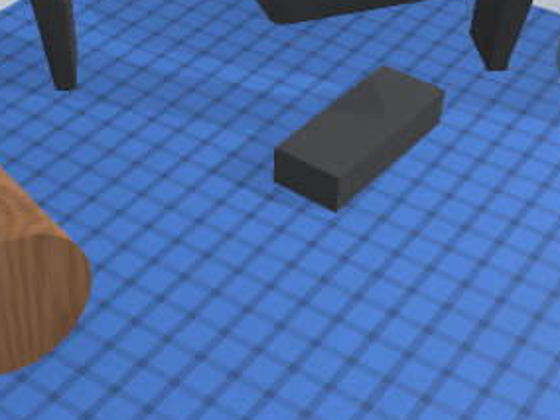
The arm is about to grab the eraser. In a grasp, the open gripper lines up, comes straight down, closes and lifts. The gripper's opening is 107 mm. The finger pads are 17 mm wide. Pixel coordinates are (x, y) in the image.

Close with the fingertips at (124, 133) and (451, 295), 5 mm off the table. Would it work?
No
